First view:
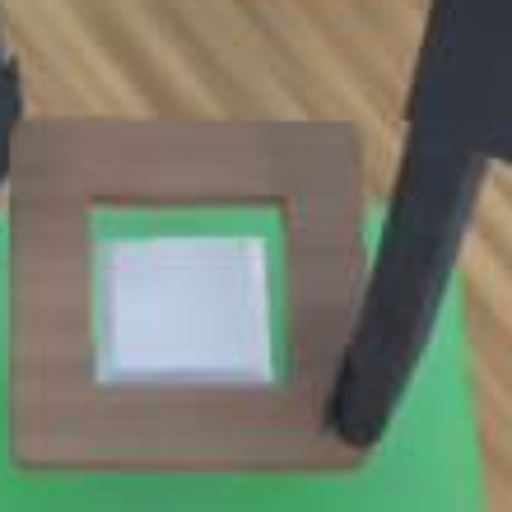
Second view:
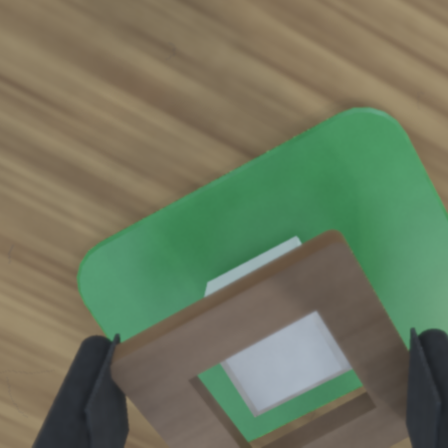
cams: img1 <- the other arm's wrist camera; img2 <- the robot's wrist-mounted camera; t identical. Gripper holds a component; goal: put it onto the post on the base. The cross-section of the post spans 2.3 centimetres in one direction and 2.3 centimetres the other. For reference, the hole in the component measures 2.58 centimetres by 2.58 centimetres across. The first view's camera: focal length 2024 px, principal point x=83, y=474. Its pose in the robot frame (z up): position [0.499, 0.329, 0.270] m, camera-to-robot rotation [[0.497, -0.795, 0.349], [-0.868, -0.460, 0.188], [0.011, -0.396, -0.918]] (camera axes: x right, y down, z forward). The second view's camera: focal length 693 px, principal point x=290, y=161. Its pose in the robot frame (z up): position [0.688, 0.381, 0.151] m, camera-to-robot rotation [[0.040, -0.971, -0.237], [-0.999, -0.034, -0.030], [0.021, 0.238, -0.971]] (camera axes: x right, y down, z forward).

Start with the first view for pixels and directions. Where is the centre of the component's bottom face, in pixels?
x=186, y=299
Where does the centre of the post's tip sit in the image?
x=183, y=305
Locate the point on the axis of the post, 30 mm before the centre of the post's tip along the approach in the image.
x=197, y=188
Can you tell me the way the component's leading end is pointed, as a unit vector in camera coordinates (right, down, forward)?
[-0.07, 0.22, 0.97]
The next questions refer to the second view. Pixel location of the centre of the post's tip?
x=276, y=352
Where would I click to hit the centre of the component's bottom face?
x=281, y=376
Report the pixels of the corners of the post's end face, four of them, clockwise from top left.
x=210, y=335, x=296, y=291, x=342, y=369, x=258, y=411
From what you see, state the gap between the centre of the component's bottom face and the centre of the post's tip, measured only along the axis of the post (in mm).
5.6 mm
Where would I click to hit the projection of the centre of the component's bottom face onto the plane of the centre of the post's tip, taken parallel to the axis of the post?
x=281, y=361
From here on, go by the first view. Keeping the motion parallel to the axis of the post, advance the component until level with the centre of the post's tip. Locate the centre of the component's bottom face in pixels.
x=183, y=318
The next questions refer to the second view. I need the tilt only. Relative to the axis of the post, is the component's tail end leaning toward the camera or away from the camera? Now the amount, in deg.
away, 8°
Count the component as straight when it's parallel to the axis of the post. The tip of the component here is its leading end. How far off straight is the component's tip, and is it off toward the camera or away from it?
8°, toward the camera
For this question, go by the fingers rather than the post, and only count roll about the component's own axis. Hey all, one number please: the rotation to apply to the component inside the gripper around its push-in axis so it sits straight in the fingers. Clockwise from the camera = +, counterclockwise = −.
27°
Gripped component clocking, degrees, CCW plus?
+27°
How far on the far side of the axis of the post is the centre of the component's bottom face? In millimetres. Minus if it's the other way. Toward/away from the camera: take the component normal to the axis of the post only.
1.8
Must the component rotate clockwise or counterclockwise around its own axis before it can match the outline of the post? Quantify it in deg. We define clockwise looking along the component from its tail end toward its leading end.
0°
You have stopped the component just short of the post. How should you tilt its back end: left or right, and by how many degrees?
Left, 8°
